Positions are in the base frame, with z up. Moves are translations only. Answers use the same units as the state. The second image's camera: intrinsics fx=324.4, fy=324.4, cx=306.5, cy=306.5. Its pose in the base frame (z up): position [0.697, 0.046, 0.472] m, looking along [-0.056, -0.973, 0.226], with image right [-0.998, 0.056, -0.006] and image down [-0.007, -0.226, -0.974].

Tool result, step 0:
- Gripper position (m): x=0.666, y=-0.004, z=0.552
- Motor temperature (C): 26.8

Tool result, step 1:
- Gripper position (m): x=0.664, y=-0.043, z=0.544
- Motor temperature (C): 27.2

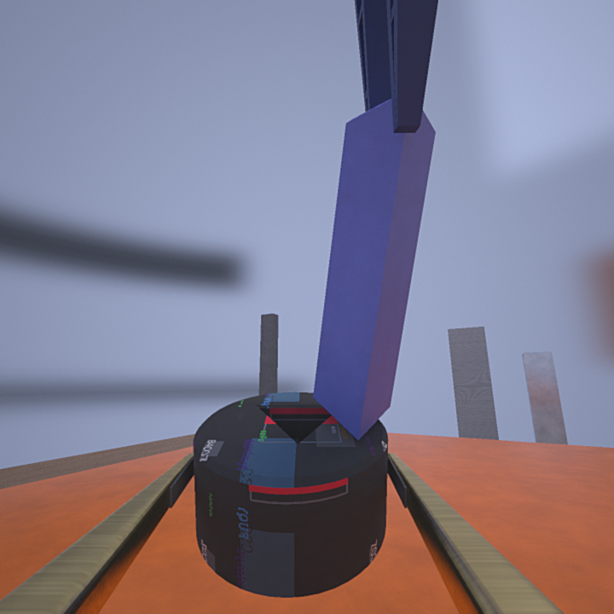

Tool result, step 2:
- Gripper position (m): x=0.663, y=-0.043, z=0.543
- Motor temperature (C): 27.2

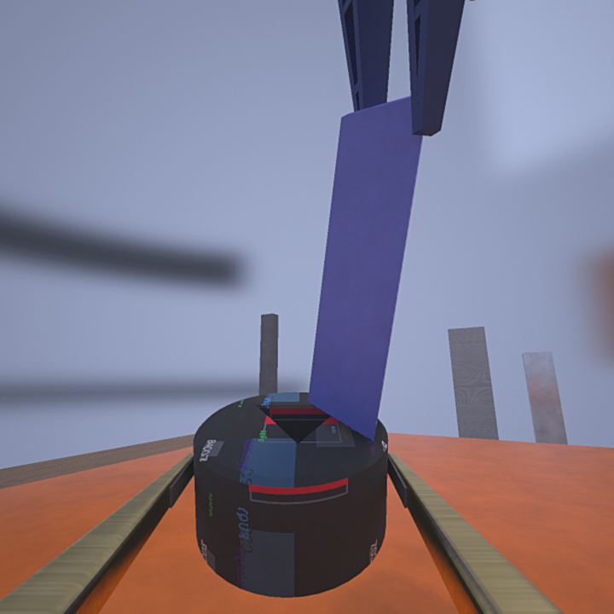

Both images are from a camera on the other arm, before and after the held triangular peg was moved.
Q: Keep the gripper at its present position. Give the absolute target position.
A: x=0.663, y=-0.043, z=0.543

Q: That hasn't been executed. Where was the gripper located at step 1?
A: x=0.664, y=-0.043, z=0.544

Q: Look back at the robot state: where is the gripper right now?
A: x=0.663, y=-0.043, z=0.543
